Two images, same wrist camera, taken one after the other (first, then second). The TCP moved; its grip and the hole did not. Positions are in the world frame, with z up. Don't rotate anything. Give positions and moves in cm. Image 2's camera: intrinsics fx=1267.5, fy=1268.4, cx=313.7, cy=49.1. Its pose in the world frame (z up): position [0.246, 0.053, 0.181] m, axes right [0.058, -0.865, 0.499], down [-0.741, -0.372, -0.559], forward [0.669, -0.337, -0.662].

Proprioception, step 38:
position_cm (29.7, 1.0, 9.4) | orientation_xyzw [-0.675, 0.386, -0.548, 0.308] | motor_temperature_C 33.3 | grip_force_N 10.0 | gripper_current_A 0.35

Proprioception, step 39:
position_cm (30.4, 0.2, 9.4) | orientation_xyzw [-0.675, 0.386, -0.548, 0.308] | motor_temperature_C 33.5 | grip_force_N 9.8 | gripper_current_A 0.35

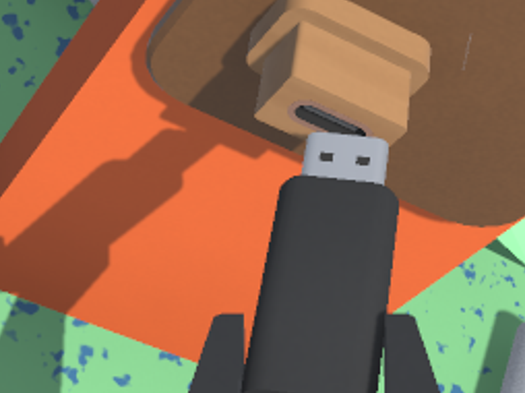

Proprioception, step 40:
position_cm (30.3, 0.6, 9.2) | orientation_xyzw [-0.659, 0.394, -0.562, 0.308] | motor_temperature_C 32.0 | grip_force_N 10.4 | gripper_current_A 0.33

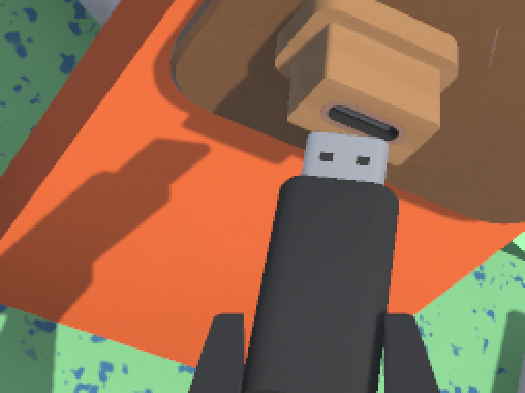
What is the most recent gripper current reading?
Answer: 0.33 A
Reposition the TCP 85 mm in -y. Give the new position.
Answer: (30.3, -7.9, 9.2)
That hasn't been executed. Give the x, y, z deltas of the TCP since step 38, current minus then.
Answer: (0.6, -0.4, -0.2)
